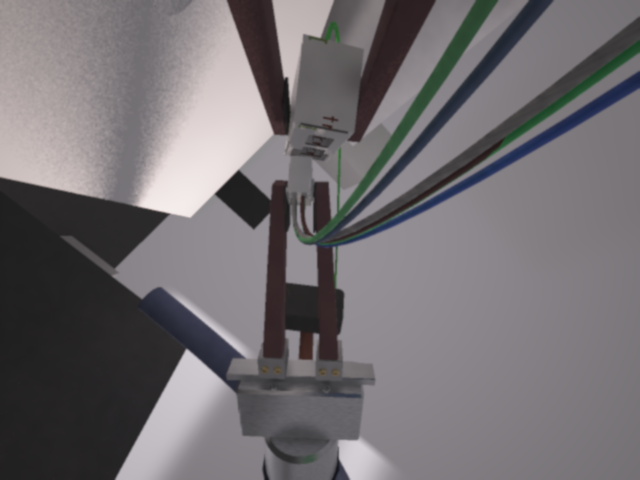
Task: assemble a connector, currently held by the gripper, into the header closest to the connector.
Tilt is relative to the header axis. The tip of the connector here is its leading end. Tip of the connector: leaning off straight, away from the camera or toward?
Away
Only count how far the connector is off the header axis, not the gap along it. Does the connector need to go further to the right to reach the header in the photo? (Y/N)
Y
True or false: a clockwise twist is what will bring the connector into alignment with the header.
True
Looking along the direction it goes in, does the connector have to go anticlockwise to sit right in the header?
No
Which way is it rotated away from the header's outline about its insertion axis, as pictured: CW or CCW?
CCW
